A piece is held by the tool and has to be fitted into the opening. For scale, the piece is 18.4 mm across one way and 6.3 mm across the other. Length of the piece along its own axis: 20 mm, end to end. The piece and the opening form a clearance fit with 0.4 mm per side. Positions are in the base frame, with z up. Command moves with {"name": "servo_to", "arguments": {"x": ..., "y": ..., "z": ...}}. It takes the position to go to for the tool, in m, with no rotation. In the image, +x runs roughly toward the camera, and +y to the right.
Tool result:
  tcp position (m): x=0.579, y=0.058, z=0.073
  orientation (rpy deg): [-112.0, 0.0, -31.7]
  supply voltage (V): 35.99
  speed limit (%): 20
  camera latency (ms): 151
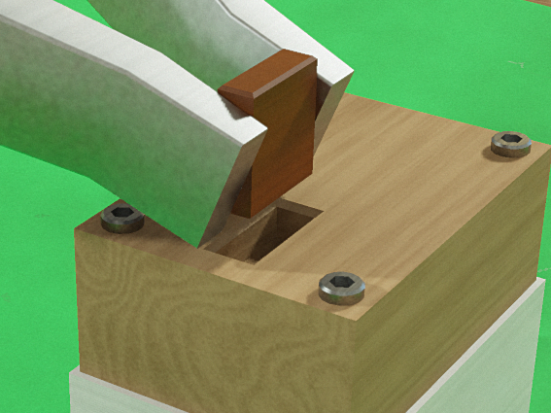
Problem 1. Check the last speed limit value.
20%
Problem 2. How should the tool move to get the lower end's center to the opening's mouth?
{"name": "servo_to", "arguments": {"x": 0.579, "y": 0.058, "z": 0.067}}
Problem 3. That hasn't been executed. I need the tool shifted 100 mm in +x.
{"name": "servo_to", "arguments": {"x": 0.679, "y": 0.058, "z": 0.073}}
